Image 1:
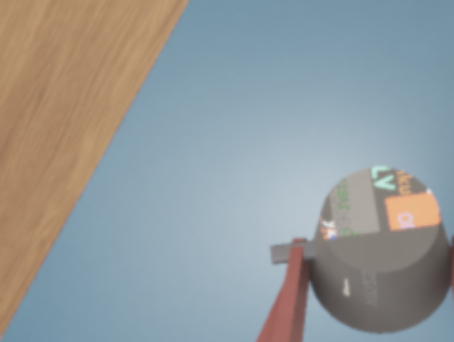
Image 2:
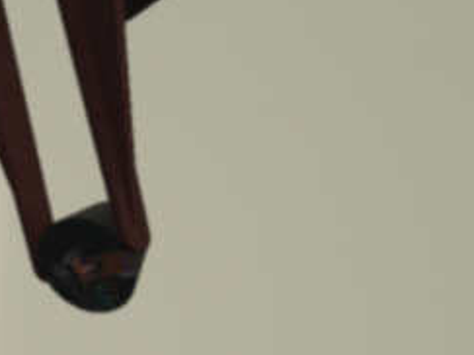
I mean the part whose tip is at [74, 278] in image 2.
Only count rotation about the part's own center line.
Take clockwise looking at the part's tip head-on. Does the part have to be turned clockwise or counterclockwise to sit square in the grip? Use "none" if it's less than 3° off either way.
Counterclockwise

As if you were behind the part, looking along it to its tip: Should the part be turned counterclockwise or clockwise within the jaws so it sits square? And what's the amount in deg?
Clockwise, 8°
